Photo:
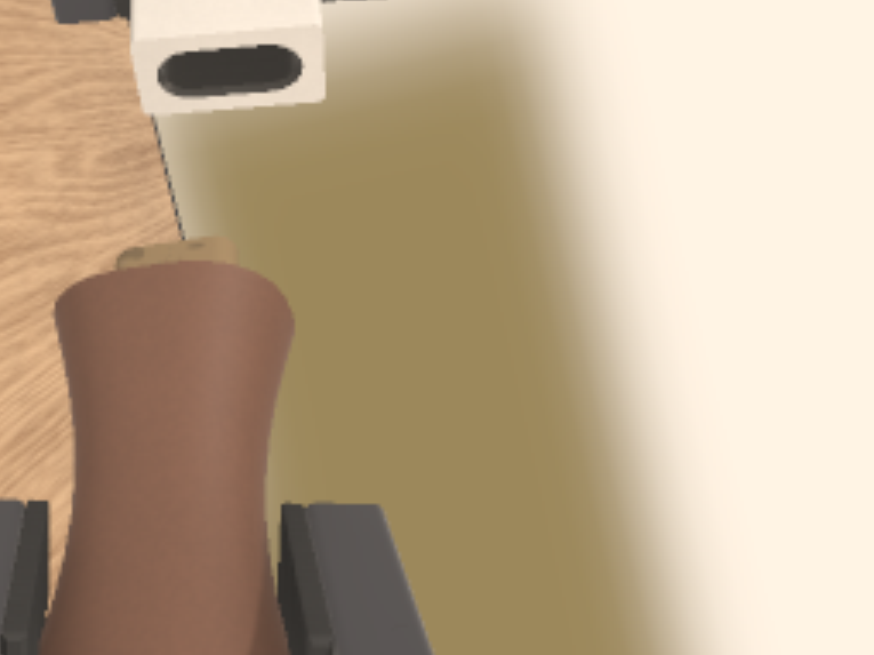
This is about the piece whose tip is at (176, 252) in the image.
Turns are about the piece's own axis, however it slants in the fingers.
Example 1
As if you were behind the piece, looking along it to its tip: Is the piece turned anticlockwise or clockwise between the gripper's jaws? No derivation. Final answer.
anticlockwise

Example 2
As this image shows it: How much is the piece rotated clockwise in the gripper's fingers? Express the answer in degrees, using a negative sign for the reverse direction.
-18

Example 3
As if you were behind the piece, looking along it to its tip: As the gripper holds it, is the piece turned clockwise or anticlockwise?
anticlockwise

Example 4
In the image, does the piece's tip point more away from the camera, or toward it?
away
